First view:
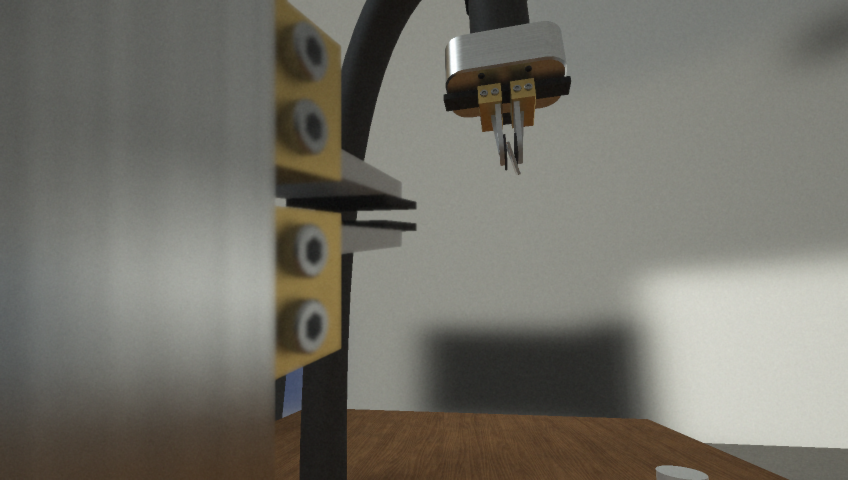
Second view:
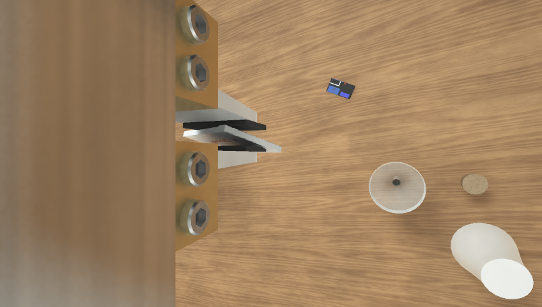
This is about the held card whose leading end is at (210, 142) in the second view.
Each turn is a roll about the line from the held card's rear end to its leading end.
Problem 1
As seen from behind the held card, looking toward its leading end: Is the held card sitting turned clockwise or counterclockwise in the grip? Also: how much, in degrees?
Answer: 15° clockwise
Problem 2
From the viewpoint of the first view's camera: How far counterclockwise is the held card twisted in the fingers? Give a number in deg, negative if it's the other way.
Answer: +15
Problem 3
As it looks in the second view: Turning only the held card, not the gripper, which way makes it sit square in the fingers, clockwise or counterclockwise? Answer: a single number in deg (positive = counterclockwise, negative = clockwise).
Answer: +15
